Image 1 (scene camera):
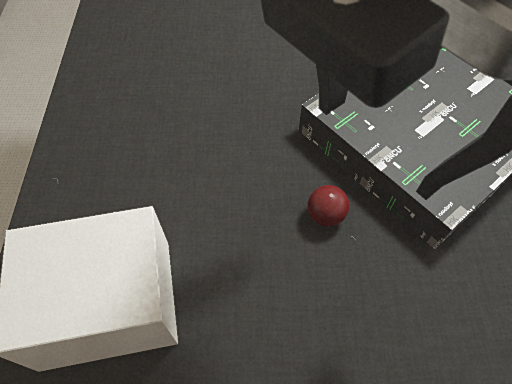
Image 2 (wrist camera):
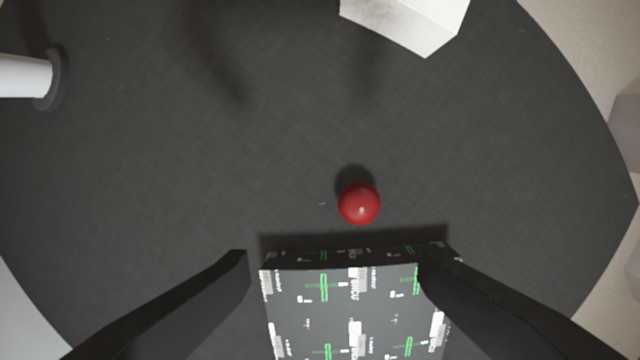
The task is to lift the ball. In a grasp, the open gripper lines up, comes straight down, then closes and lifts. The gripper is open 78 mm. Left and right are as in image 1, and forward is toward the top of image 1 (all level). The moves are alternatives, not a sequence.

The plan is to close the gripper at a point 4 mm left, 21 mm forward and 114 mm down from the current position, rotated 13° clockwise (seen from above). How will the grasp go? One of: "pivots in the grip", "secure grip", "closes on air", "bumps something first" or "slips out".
secure grip

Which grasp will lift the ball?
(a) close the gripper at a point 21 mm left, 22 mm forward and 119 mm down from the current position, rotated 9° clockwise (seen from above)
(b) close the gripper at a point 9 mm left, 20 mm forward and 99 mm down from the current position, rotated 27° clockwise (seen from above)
(a)

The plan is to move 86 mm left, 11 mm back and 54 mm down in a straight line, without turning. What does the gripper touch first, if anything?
Nothing

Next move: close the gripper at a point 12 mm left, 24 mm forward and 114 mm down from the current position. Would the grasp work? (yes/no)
yes

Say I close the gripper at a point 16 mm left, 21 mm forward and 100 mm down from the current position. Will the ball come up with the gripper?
No
